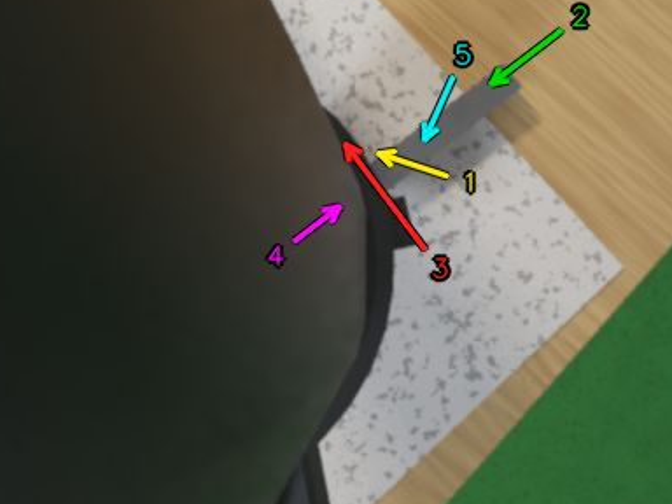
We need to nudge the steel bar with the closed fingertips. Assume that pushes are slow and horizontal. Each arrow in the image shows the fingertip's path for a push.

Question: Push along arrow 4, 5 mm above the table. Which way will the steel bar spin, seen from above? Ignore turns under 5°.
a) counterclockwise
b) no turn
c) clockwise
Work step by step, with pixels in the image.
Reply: The push goes from (295, 240) to (339, 207).
In the image, it goes mostly right.
The center of mass is at (423, 142).
The push's line passes through the center of mass.
Pushing right, through the center of mass, slides it with almost no turn.
Answer: b
